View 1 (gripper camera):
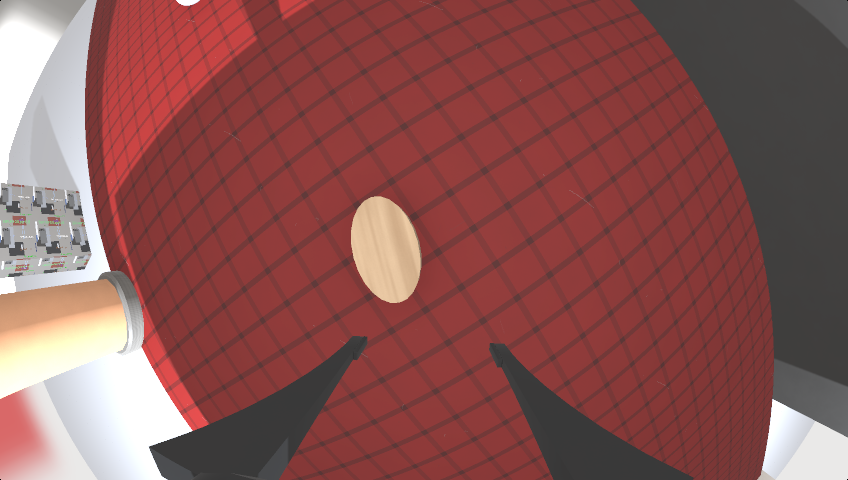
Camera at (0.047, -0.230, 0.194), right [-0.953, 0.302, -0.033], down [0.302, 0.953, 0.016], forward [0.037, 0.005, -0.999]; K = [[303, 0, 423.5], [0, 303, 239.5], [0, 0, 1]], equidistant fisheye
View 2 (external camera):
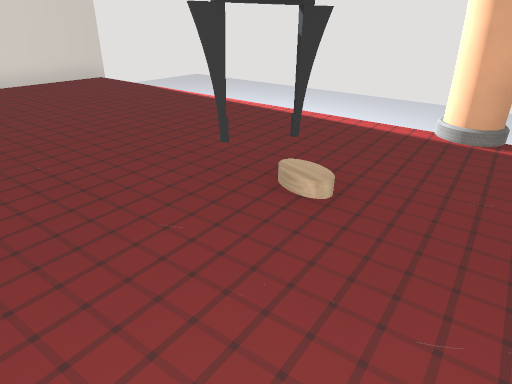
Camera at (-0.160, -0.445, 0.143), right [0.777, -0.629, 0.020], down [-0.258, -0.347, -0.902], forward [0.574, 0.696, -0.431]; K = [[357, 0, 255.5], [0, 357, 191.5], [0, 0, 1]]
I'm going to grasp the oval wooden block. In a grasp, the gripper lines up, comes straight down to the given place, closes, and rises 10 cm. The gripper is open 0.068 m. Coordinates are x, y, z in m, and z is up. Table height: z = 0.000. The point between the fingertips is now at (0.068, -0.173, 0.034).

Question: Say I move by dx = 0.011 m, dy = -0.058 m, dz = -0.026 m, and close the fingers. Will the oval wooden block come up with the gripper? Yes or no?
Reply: Yes

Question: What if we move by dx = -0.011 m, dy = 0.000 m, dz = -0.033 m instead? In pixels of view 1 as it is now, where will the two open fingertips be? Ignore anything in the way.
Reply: (394, 319) and (496, 323)

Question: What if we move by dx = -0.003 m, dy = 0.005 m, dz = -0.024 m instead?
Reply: (382, 333) and (488, 338)

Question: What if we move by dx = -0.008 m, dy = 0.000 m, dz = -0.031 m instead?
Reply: (389, 321) and (492, 326)

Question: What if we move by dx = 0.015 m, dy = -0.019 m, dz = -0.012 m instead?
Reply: (338, 310) and (452, 318)

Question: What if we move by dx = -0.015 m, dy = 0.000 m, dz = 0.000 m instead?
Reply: (393, 333) and (514, 337)

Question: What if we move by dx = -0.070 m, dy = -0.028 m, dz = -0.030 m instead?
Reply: (469, 252) and (567, 256)
